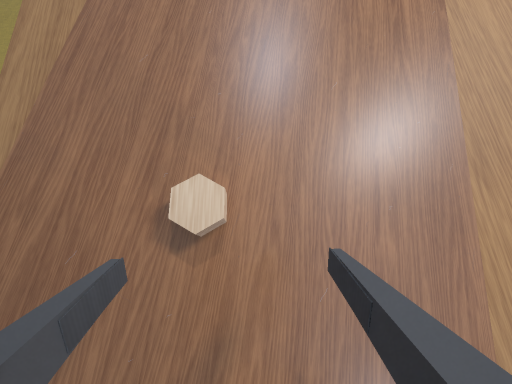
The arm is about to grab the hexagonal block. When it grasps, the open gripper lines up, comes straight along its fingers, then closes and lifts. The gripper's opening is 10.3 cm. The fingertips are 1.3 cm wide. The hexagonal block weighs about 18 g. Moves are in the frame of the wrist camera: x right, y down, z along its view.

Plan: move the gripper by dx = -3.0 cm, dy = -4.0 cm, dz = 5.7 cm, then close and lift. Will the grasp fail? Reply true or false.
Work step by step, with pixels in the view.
Open fingertips: [131, 190] and [266, 185]
Their height above the table: 2.0 cm
Way in: clear.
The fingers overlap it by 0.4 cm from their tips.
Width at the pads: 4.0 cm
Once gripped, the pads press on it head-on.
Weight: about 18 g
Center of mass: [200, 205]
The pads can hold that.
Answer: false

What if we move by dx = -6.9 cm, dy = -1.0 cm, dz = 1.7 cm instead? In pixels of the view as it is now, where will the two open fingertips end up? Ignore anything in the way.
[22, 242] and [203, 234]

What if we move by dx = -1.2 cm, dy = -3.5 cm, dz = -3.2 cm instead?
[37, 201] and [323, 191]
